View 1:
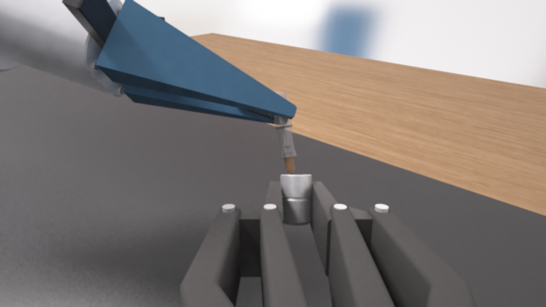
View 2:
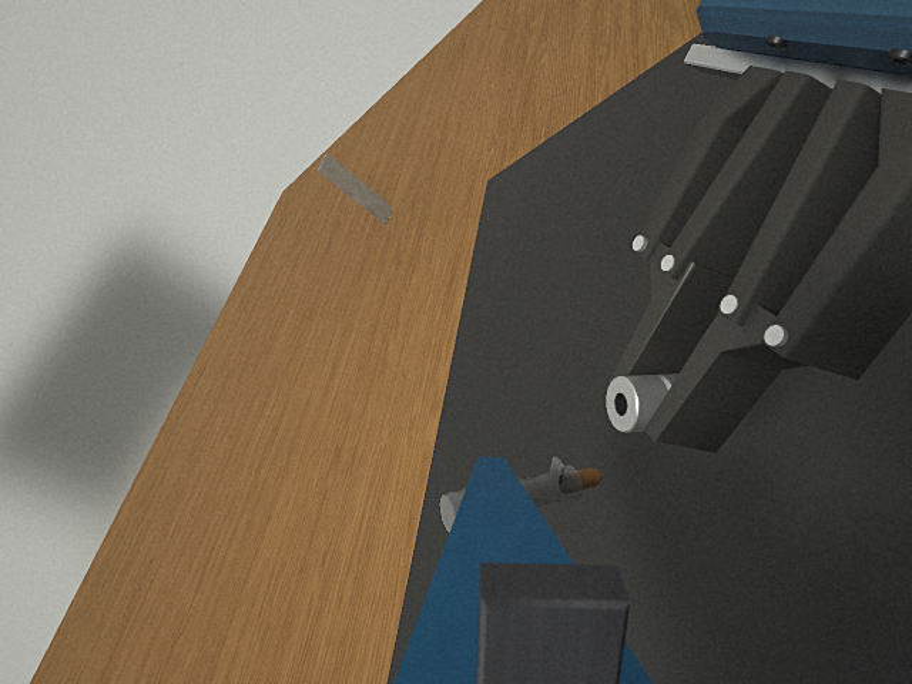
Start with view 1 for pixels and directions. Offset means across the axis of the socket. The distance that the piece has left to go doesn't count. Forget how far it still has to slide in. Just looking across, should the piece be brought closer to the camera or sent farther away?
closer
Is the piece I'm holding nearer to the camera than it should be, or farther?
It's farther than it should be.
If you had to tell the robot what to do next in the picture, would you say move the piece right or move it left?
I'd say move it right.
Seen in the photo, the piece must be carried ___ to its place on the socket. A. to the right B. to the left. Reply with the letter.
A
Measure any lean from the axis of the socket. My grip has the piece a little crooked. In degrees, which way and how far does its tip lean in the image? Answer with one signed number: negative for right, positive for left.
-8.6°
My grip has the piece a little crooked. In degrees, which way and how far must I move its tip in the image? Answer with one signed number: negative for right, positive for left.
8.6°
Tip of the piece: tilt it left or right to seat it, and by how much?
Left by 8.6°
